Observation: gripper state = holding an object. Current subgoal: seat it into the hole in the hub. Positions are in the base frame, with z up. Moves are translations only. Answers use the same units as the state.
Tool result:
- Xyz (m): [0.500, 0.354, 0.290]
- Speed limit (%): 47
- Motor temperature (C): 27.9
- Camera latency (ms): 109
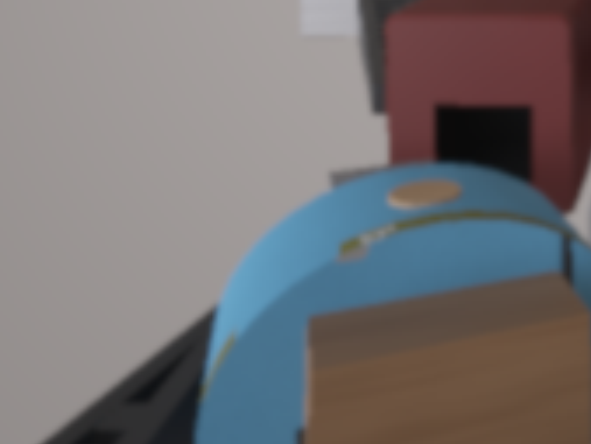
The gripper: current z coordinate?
0.290 m
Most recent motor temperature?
27.9 C
